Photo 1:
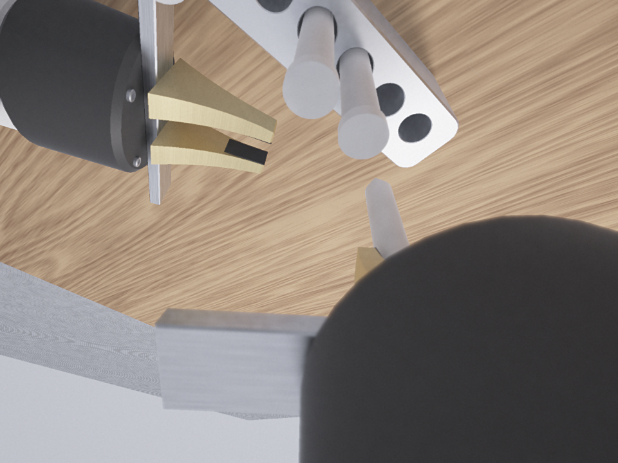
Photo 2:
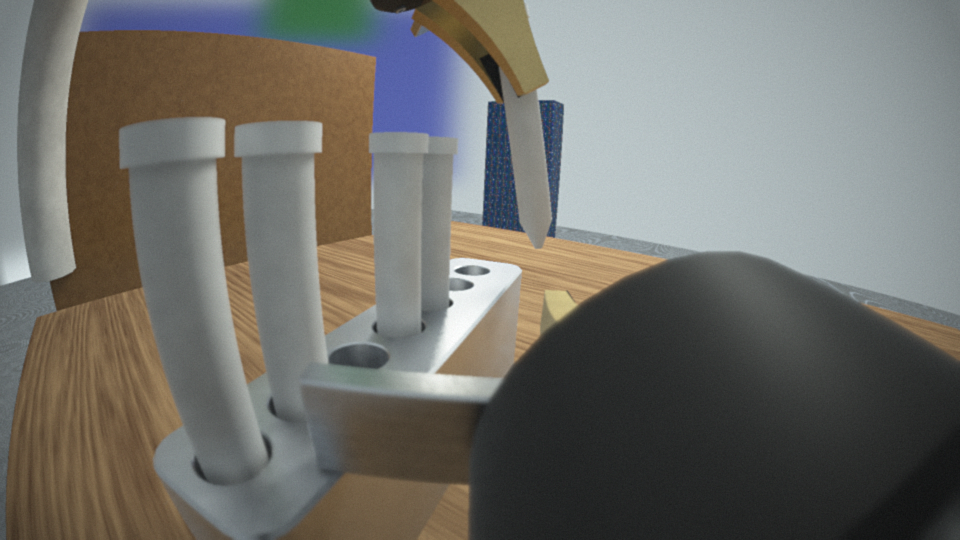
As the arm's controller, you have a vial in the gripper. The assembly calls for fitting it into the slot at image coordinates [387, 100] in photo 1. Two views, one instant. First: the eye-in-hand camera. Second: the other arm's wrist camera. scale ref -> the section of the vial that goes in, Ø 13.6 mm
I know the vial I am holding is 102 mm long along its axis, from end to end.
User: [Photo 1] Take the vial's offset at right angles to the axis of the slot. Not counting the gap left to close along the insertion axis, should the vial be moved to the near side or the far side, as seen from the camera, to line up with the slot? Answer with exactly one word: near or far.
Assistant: near
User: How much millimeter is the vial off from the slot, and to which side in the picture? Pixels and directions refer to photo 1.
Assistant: 12.7 mm to the left
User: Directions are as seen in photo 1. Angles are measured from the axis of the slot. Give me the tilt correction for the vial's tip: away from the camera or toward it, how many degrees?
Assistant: Toward the camera, 12°
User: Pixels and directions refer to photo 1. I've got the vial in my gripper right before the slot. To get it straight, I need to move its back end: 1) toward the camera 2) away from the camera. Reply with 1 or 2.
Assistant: 2
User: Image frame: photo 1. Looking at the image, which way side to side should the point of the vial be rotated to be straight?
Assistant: Right
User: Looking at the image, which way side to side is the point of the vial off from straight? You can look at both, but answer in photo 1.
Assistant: Left
